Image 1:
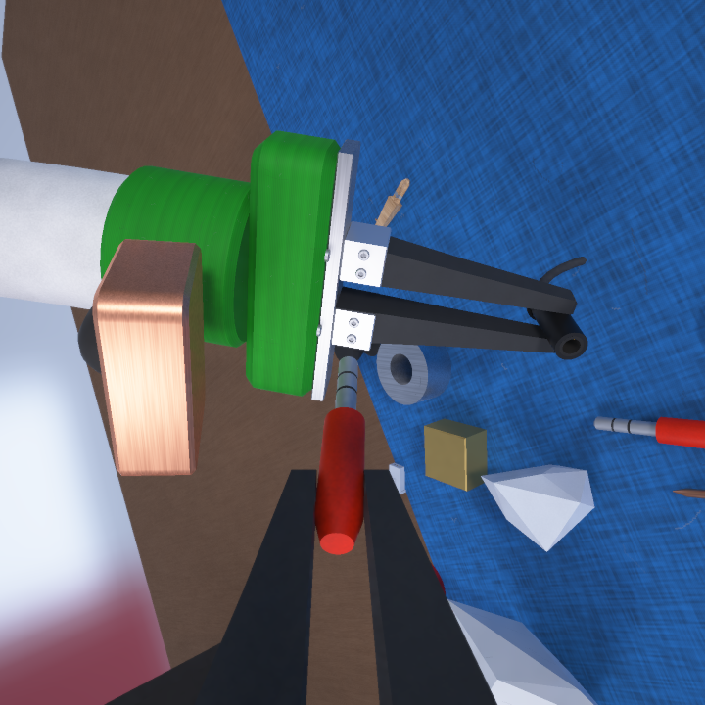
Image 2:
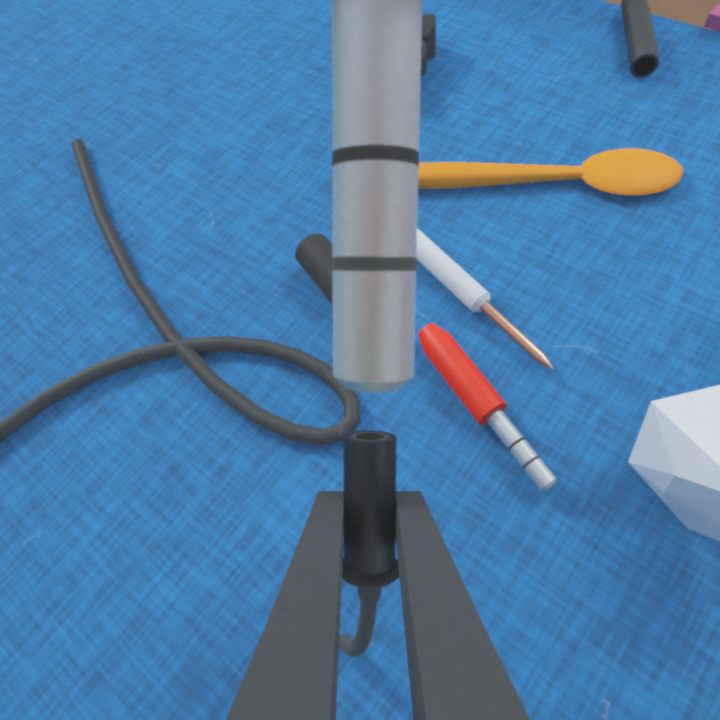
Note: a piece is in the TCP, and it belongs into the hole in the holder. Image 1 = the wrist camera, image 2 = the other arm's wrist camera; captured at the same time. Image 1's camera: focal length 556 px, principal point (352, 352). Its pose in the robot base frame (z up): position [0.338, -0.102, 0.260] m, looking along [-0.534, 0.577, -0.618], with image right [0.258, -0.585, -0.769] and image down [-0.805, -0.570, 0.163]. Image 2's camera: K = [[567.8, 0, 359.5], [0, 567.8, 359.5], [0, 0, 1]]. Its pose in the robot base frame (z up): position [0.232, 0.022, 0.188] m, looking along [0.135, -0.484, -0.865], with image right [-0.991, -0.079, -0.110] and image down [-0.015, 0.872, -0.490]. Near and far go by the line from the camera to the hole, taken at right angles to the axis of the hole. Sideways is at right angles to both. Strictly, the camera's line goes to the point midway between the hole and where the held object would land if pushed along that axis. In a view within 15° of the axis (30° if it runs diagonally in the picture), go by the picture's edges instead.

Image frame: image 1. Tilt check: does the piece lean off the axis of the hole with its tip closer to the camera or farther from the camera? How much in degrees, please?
Farther, 1.3 degrees
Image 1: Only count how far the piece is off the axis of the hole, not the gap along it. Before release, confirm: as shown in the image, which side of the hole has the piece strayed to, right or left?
Left
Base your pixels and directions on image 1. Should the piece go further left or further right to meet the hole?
right
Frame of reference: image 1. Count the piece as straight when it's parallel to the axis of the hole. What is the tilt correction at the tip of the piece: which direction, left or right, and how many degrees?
Left, 2.9°
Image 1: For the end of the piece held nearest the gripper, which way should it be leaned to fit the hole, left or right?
right
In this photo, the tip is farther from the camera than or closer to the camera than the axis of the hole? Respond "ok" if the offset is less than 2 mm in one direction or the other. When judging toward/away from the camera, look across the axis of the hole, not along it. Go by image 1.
Closer
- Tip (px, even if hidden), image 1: (348, 362)
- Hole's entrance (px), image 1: (571, 346)
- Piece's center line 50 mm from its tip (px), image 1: (341, 474)
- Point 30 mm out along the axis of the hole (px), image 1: (602, 395)
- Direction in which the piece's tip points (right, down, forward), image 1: [0.03, -0.56, 0.83]
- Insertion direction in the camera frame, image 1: [-0.03, -0.56, 0.83]
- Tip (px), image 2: (373, 386)
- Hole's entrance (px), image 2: (369, 436)
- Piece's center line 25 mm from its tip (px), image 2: (376, 43)
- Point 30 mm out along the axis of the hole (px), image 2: (370, 309)
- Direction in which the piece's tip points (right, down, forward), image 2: [-0.01, 0.99, 0.17]
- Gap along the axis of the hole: 26.1 mm
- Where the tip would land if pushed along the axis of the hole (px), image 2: (372, 693)
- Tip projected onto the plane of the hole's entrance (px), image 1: (347, 322)
